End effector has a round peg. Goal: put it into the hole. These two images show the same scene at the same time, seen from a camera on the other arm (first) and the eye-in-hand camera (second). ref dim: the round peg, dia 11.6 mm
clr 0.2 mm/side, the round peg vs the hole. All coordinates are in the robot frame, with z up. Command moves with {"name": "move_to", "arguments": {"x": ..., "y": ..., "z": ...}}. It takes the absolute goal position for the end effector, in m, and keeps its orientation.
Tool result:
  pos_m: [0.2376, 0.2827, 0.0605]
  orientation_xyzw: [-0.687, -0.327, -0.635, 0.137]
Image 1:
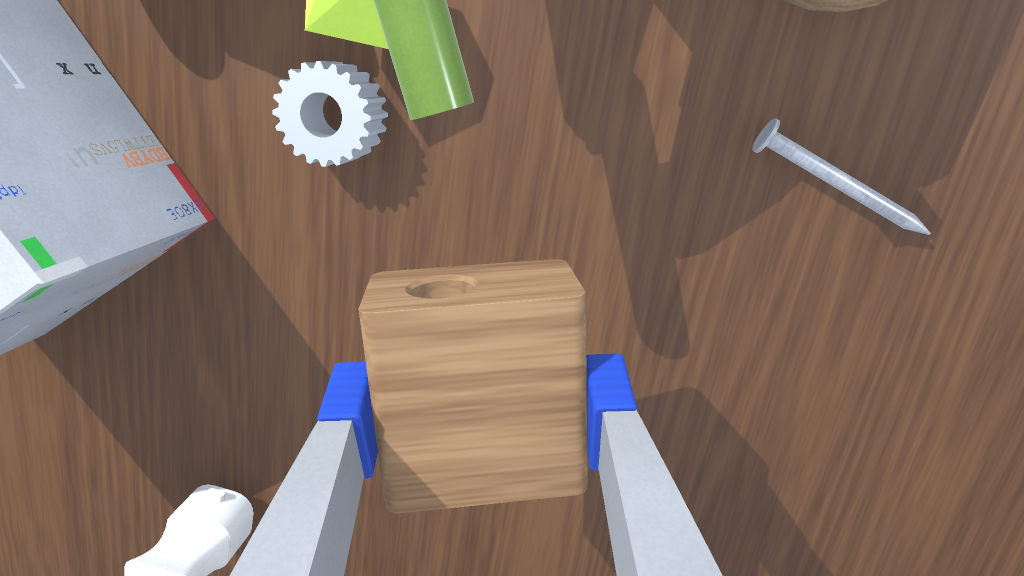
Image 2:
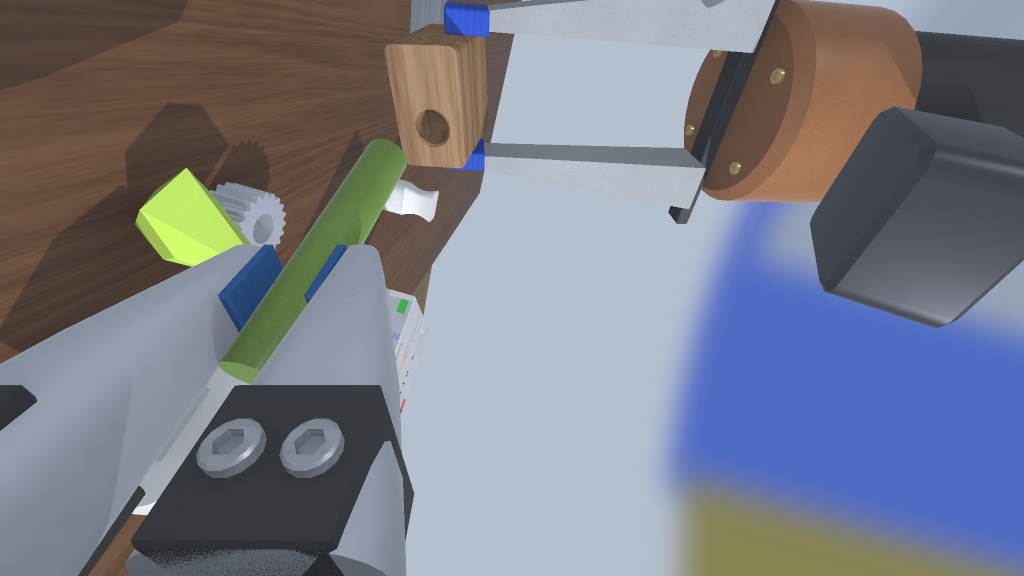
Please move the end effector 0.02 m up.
{"name": "move_to", "arguments": {"x": 0.2376, "y": 0.2827, "z": 0.0805}}
